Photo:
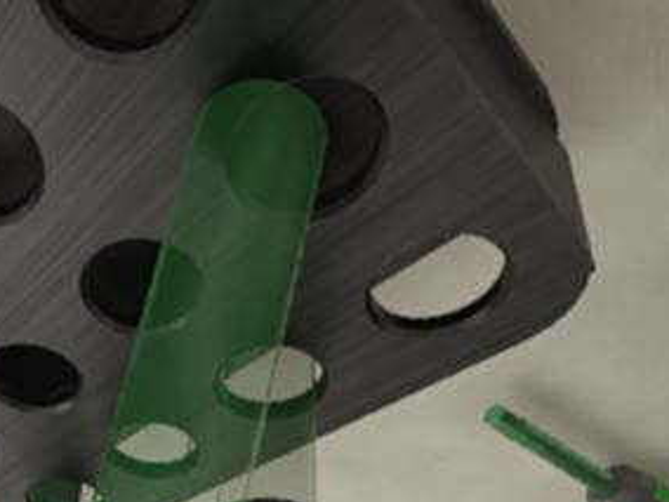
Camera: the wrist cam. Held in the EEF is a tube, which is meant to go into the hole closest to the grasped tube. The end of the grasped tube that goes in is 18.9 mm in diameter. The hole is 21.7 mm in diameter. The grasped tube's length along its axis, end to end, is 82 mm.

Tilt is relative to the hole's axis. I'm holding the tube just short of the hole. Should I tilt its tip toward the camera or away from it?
Away from the camera.
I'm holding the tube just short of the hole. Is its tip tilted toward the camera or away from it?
Toward the camera.
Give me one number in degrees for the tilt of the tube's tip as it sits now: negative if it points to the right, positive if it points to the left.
-10°
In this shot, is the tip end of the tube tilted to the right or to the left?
It's tilted to the right.
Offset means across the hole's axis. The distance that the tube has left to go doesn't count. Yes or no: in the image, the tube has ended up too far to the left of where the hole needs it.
Yes
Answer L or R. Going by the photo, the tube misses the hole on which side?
L
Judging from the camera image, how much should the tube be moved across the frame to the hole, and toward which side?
6.4 mm toward the right
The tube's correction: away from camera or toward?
Away from the camera.
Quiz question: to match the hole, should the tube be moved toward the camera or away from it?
Away from it
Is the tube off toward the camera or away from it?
toward
